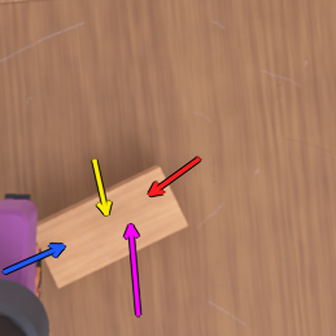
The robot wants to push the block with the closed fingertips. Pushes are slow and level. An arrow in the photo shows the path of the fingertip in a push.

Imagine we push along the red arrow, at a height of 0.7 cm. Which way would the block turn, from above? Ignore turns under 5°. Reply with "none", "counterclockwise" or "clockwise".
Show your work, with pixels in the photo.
The push goes from (198, 159) to (150, 193).
In the photo, it goes mostly left.
The center of mass is at (109, 224).
The push's line passes through the center of mass.
Pushing left, through the center of mass, slides it with almost no turn.
Answer: none
